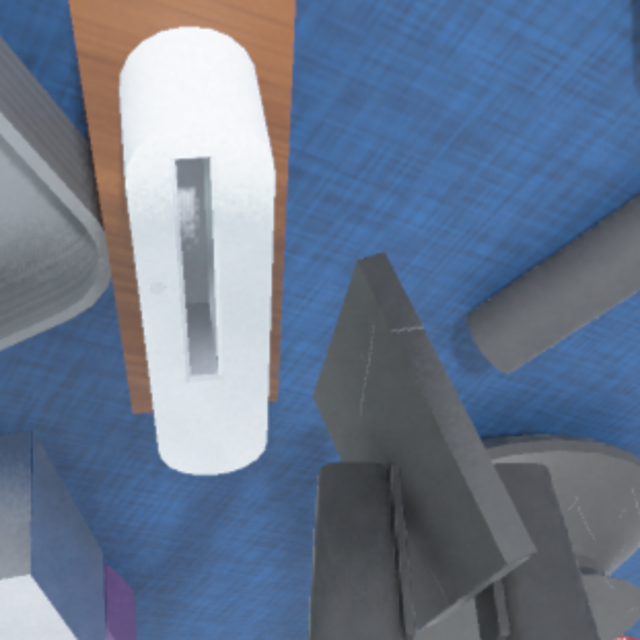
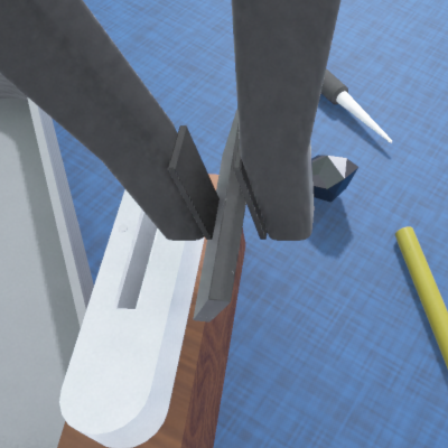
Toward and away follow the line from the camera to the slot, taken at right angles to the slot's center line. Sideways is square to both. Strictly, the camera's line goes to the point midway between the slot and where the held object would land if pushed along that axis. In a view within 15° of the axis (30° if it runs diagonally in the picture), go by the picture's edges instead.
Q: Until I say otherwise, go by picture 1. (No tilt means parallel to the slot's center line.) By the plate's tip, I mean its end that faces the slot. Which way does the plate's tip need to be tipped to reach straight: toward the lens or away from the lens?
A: Away from the lens, by 17.1°.

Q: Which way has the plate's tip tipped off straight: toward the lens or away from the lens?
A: Toward the lens, by 17.1°.

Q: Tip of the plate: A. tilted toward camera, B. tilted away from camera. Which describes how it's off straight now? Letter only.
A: A

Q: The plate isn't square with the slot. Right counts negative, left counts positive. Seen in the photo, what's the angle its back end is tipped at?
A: -13.3°

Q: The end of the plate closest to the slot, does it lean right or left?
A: It leans left.

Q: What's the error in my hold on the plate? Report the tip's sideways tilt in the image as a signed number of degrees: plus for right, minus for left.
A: -13.3°

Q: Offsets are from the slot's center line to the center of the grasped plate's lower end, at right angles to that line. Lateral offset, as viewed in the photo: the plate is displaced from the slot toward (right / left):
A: Right

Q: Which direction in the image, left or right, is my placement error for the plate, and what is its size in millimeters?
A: Right, 17.0 mm

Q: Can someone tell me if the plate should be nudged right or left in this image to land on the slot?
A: It should be nudged left.

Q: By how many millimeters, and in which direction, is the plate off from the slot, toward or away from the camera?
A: 6.3 mm away from the camera
